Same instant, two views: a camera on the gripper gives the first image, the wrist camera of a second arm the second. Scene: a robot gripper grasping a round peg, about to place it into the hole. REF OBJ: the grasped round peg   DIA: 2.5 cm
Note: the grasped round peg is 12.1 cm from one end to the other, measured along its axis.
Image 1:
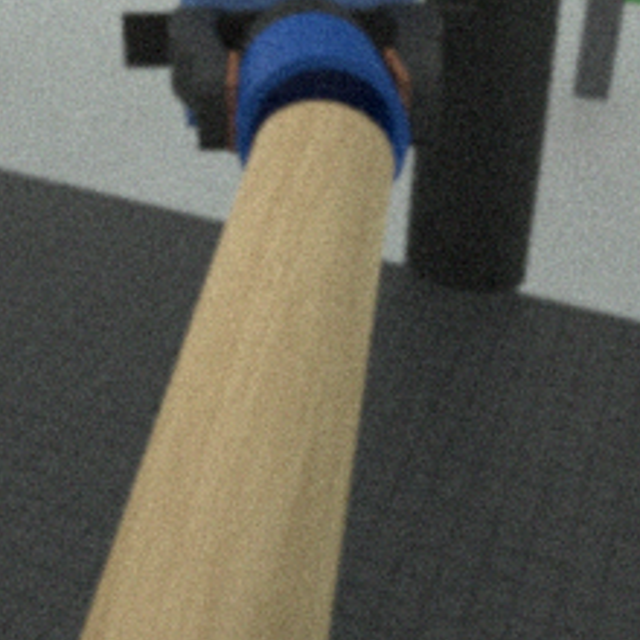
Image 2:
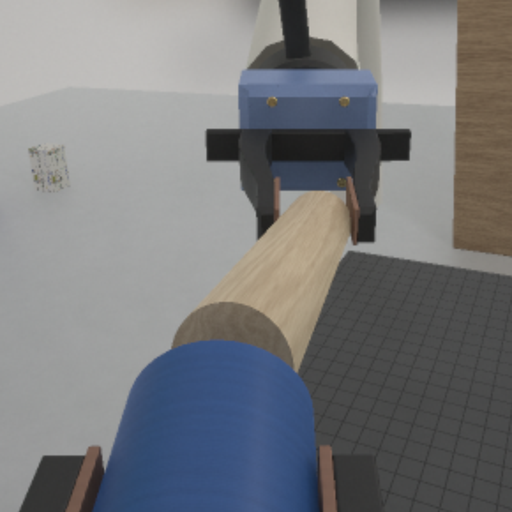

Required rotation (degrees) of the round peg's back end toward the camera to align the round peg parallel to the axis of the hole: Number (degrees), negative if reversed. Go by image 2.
14
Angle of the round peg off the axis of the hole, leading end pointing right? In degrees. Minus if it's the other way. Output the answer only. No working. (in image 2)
-13
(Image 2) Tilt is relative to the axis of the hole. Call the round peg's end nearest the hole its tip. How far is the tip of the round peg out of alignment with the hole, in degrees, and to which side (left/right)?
13 degrees, left
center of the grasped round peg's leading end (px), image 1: [322, 162]
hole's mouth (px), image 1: [323, 139]
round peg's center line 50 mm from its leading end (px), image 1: [272, 368]
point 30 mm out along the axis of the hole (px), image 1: [335, 196]
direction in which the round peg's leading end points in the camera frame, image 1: [0.19, -0.55, 0.82]
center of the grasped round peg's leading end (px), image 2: [231, 364]
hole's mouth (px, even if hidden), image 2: [220, 416]
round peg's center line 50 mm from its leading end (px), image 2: [282, 281]
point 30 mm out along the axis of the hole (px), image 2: [233, 309]
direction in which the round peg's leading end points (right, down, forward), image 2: [-0.20, 0.07, -0.98]
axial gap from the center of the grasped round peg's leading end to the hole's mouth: 0.013 m
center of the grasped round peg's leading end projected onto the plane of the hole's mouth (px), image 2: [225, 416]
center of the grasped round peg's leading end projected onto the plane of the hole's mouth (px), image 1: [318, 140]
